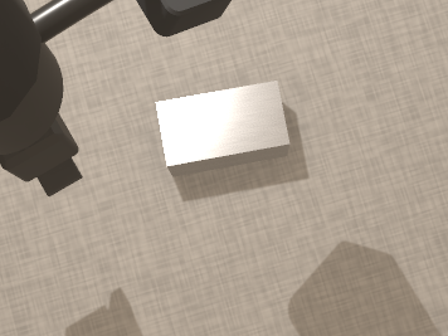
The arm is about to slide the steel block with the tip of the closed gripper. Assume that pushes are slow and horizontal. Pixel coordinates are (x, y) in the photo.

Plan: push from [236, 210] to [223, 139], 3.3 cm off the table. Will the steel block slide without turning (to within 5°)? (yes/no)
yes
